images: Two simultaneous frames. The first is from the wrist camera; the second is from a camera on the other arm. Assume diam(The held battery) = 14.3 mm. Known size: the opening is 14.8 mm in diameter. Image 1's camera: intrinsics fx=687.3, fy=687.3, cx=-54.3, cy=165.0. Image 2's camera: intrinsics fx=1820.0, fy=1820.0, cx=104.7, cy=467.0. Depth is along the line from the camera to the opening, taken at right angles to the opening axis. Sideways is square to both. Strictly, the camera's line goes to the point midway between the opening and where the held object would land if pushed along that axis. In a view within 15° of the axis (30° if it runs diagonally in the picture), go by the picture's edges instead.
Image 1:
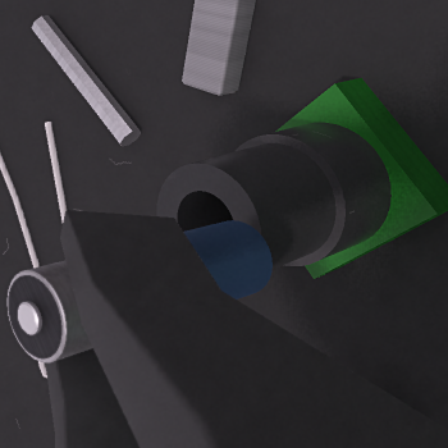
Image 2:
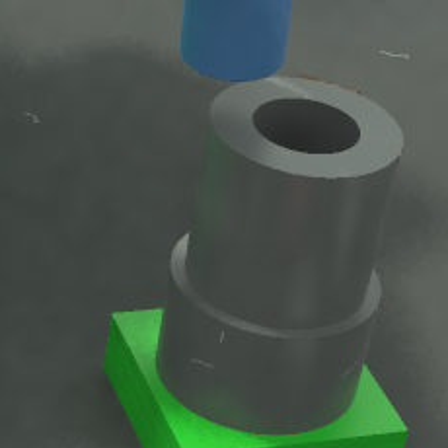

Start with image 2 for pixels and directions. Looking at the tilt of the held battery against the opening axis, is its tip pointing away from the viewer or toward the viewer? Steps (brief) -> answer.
If it were straight, the held battery would be seen about 63° from end-on
It's seen about 59° from end-on
Its tail end leans 63 - 59 = 4° toward the viewer, so its tip points away from the viewer
Final answer: Away
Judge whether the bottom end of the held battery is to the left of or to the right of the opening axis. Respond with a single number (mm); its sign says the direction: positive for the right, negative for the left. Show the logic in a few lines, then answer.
Tip at (231, 55), opening at (306, 125)
Gap along the axis ≈ 5.7 mm
Pushed straight in, it lands at (225, 92)
Its miss has a component of 85.6 px to the left
Scale that way ≈ 7.35 px/mm
Offset = 85.6 / 7.35 = 11.6 mm
Final answer: -11.6
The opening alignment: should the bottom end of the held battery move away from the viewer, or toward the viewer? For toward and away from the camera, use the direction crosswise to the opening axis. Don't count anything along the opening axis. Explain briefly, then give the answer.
Image 2: tip at (231, 55), opening at (306, 125)
Image 1: tip at (239, 257), opening at (205, 225)
Let g be the gap along the axis, d the offset away from image 2's camera, and s the offset to the right in image 2
s ≈ -11.6 mm
In image 2 it looks 7.3 mm out along the axis: 0.88 g + 0.48 d + 0.01 s = 7.3
In image 1 it looks 7.7 mm across the axis (down is positive): 0.97 d - 0.23 s = 7.7
Solving: g = 5.6 mm, d = 5.2 mm
Final answer: Toward
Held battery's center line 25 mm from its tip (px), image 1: (147, 283)
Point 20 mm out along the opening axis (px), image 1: (135, 248)
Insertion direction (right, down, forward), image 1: [0.86, -0.19, 0.48]
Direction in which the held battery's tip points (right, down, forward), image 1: [0.85, -0.12, 0.51]
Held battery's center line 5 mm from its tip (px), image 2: (235, 22)
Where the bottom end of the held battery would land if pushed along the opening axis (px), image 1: (258, 249)
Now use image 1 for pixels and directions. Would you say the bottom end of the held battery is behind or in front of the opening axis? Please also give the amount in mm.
9.9 mm in front
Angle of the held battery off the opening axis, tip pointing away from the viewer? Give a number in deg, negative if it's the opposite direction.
3
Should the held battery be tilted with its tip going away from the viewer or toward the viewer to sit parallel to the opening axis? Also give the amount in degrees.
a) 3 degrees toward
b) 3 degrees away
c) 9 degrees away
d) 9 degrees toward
a
